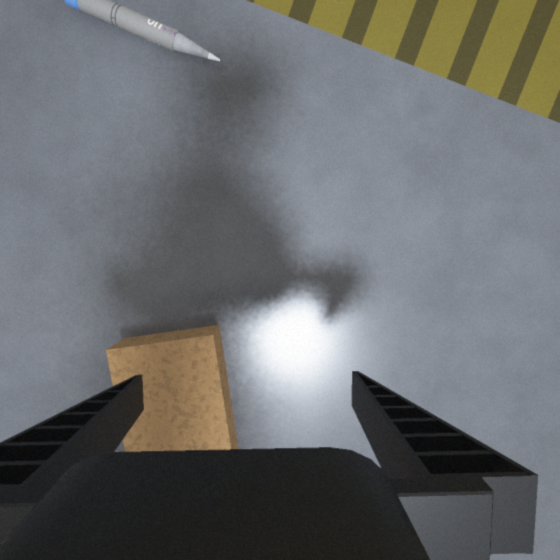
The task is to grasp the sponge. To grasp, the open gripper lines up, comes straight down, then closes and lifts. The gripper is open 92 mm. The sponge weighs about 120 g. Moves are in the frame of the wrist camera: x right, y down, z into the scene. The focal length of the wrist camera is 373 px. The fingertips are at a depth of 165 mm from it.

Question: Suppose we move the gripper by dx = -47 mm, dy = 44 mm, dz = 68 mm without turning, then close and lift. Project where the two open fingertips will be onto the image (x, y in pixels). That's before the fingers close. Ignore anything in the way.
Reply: (106, 430) and (255, 427)

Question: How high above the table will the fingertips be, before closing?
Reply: 8 mm

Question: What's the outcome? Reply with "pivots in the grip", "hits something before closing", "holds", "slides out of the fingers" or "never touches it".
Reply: holds
